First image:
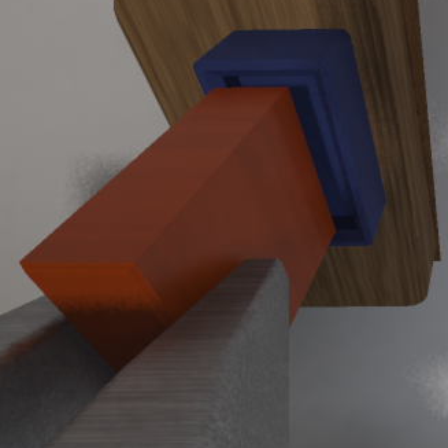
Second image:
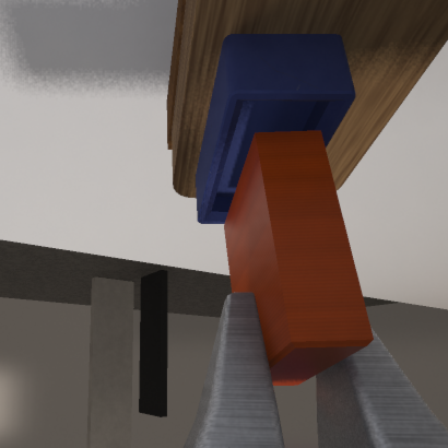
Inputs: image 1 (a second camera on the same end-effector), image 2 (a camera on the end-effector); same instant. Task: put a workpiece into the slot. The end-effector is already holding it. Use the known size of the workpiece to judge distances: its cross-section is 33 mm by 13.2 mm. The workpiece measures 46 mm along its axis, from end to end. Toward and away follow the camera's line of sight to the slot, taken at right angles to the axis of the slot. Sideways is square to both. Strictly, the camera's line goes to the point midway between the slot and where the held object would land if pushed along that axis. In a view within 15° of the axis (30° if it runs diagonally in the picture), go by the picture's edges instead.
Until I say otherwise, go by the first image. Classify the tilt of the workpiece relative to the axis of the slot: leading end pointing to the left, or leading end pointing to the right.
right

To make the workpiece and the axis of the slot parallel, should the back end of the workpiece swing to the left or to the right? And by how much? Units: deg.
right, 1.6 degrees

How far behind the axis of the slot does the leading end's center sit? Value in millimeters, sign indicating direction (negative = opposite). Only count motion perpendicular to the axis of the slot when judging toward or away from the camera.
-1

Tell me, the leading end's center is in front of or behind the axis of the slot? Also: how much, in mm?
in front, 1 mm

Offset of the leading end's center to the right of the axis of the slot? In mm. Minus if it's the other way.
-2

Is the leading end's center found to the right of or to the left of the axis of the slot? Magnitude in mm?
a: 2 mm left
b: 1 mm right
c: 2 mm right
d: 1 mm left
a

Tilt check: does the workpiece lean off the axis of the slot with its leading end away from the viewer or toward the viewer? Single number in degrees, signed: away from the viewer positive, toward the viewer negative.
-1.7

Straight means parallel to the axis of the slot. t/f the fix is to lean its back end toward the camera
true
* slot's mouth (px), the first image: x=294, y=166
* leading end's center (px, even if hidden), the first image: x=283, y=164
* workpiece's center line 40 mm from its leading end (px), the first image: x=170, y=323
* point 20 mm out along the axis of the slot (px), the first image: x=255, y=230
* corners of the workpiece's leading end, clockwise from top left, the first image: x=223, y=90, x=286, y=89, x=332, y=225, x=280, y=224
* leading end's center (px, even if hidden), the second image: x=264, y=182
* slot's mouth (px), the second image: x=260, y=172
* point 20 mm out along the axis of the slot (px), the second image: x=269, y=246
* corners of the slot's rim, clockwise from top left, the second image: x=244, y=107, x=331, y=108, x=272, y=218, x=211, y=217
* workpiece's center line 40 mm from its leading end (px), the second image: x=291, y=342
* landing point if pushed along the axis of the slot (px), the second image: x=263, y=177
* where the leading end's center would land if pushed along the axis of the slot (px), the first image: x=285, y=159

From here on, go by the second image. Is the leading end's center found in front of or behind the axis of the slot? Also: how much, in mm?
behind, 2 mm

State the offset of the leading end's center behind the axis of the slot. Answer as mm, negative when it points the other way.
2
